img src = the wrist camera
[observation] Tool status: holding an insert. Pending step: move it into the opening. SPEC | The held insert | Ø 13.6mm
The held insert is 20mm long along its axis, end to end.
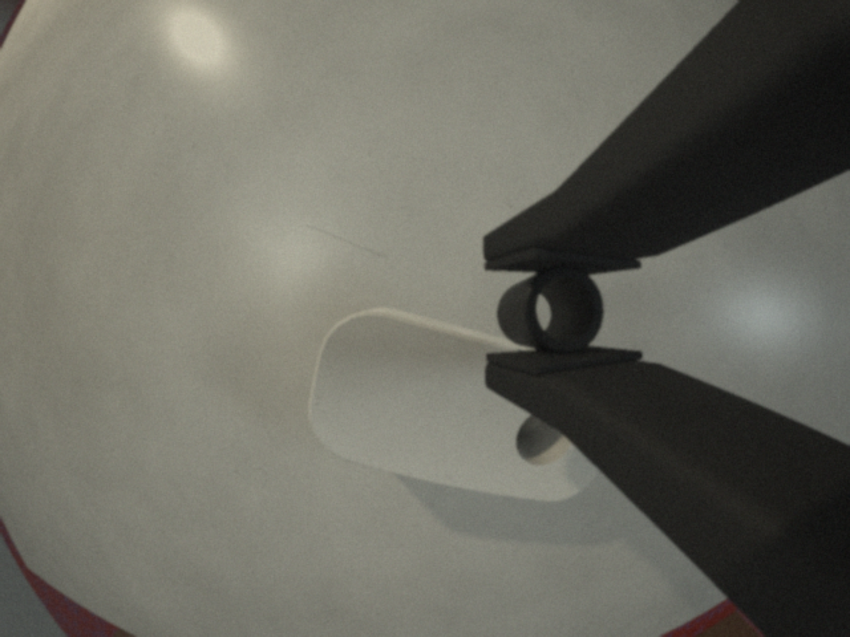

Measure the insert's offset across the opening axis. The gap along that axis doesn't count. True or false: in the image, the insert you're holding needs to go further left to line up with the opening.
False

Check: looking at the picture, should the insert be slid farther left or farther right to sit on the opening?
Farther right

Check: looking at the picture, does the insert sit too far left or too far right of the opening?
Too far left

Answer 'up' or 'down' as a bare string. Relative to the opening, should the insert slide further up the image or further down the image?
down

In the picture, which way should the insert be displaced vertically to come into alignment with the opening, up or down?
Down

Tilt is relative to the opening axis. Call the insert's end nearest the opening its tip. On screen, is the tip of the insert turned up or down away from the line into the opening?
down

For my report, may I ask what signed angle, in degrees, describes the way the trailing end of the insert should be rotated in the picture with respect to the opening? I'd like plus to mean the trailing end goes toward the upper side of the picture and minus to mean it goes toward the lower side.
-5°
